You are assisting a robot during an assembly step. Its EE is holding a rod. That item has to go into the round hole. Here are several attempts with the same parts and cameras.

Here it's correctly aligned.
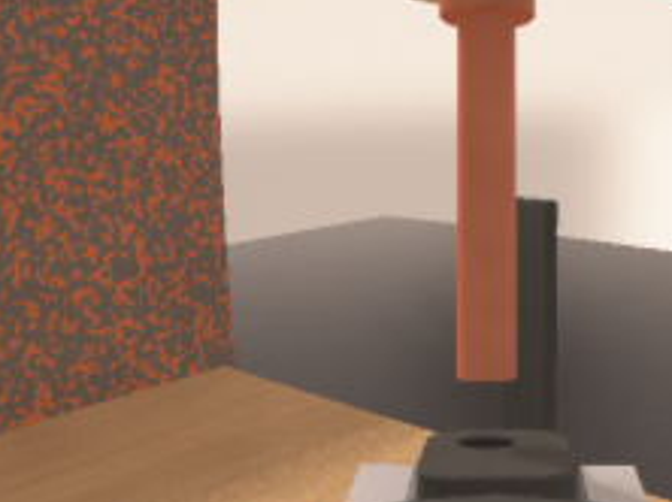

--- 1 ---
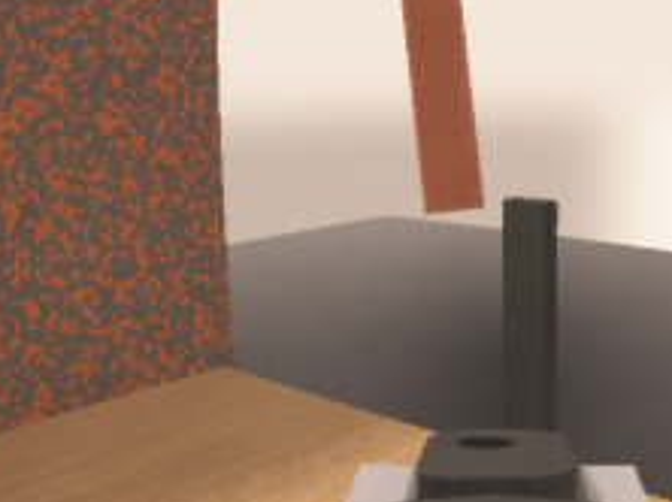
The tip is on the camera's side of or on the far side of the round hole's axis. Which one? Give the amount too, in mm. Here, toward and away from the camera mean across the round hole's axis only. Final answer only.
Camera's side, 2 mm

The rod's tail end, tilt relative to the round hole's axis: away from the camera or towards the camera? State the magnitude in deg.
Towards, 3.1°
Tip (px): x=454, y=210

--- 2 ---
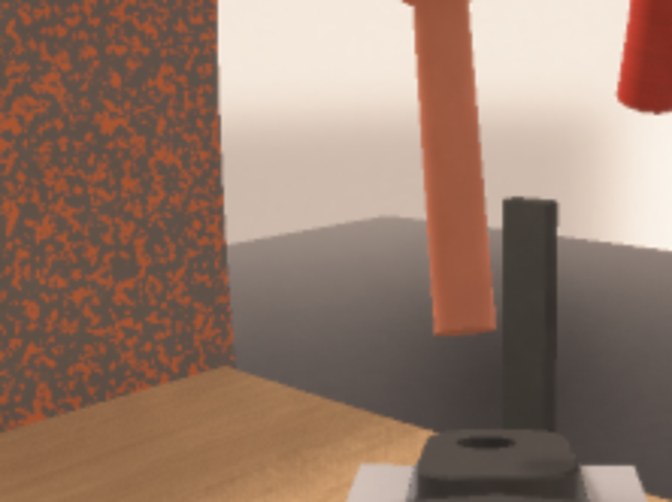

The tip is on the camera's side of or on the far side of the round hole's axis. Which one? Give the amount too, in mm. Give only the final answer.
Camera's side, 3 mm

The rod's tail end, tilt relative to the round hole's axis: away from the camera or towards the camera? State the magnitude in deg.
Away, 10.4°
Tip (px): x=465, y=331

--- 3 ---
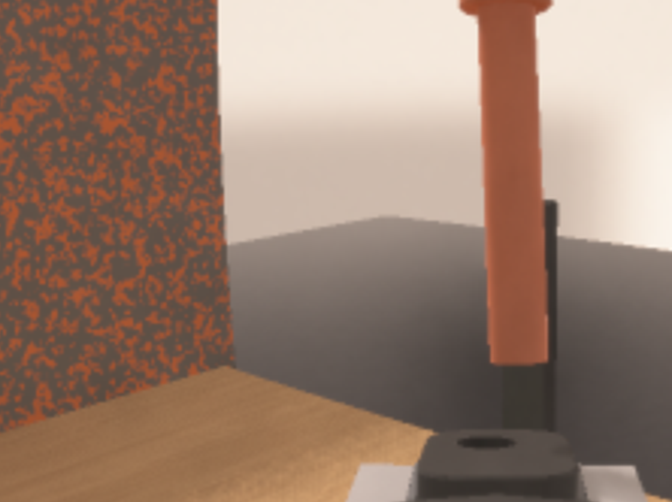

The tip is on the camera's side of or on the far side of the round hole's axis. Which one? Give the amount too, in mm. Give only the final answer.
Far side, 2 mm

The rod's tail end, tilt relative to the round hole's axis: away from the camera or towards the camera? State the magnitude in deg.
Towards, 0.9°
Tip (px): x=519, y=360

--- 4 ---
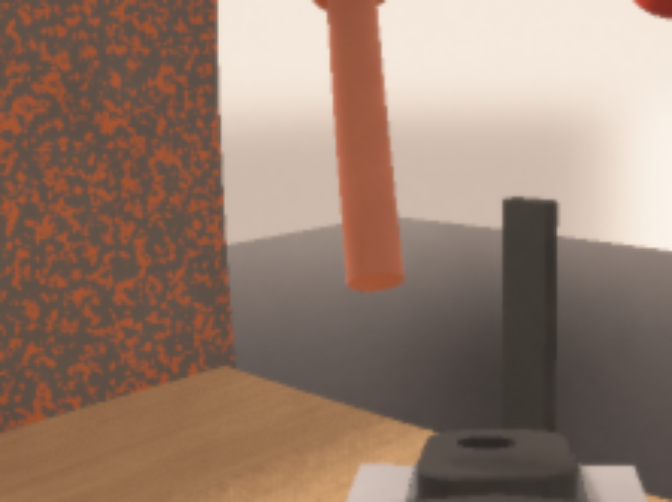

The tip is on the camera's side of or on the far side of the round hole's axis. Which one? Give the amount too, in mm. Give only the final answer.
Far side, 5 mm

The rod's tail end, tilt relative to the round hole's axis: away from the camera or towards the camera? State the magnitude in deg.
Away, 19.8°
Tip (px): x=376, y=282

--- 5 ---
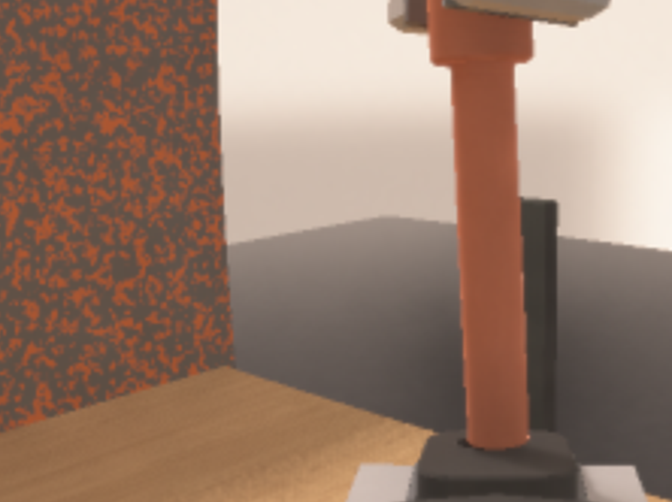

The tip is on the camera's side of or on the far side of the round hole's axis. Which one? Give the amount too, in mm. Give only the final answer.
Camera's side, 4 mm

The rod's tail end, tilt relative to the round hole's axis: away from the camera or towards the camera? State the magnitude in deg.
Towards, 6.3°
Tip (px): x=498, y=439

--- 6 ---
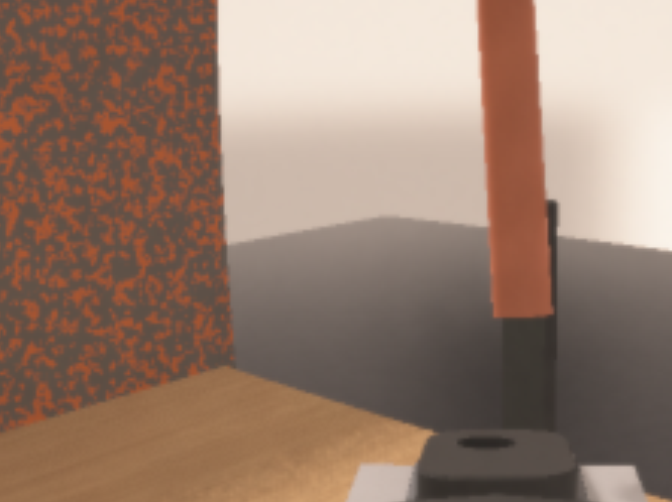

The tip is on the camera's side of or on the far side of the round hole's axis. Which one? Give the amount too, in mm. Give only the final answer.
Far side, 2 mm

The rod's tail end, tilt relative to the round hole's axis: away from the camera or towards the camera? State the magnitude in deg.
Towards, 1.4°
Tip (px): x=522, y=314
